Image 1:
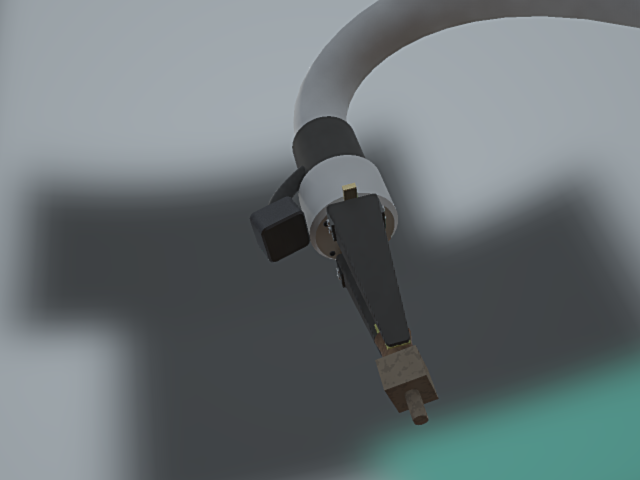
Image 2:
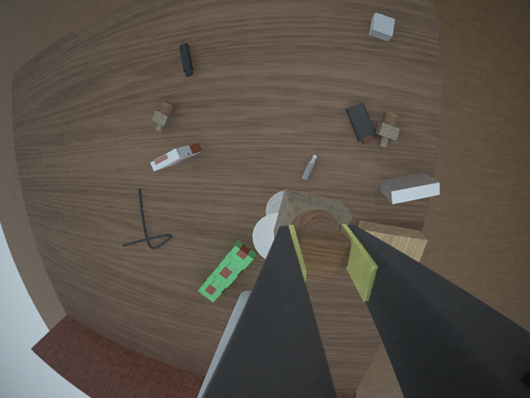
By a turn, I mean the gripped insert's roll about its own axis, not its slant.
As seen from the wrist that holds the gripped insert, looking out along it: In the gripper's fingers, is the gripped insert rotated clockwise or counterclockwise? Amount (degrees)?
13° clockwise
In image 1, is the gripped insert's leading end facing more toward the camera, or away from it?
Toward
